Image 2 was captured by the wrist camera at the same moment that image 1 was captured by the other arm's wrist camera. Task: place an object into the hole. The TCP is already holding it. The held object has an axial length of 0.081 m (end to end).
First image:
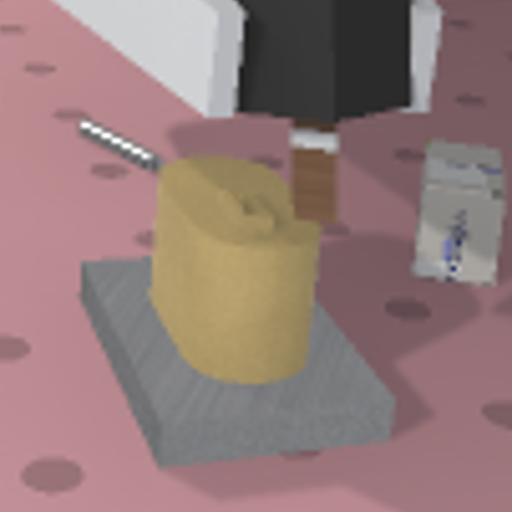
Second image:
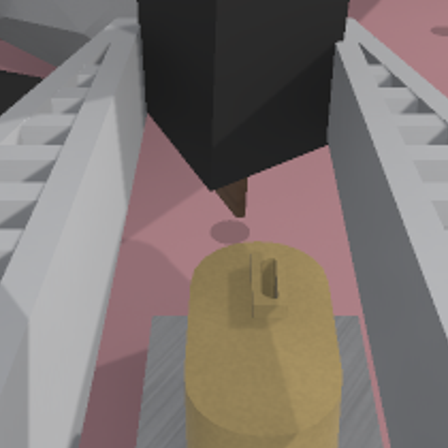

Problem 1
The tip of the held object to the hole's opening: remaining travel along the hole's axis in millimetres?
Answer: 3 mm
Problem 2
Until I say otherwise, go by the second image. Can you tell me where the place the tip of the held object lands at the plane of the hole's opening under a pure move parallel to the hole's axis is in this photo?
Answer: x=228, y=219
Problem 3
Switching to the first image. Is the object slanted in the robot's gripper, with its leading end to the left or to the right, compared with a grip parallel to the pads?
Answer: Right
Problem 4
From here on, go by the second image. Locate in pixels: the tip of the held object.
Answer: x=228, y=203
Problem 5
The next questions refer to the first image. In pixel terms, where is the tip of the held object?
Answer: x=317, y=220
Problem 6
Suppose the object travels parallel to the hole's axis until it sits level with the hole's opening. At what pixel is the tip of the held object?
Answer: x=315, y=240
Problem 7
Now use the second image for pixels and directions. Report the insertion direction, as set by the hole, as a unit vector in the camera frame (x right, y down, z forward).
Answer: [0.00, 0.91, 0.42]
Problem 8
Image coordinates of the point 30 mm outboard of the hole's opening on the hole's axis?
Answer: x=272, y=91
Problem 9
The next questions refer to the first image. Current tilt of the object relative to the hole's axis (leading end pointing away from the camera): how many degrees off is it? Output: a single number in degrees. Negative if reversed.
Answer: -10
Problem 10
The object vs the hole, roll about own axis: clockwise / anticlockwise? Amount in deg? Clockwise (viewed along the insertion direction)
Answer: 31 degrees anticlockwise
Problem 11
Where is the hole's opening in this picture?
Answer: x=245, y=203
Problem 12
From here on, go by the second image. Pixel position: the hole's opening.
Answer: x=268, y=277
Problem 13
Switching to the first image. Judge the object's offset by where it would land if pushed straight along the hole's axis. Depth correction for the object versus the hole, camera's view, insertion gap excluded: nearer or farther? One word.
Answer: farther
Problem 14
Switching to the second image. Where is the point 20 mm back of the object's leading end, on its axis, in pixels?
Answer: x=233, y=104
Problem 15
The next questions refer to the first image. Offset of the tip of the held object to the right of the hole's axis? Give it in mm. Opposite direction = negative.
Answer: 11
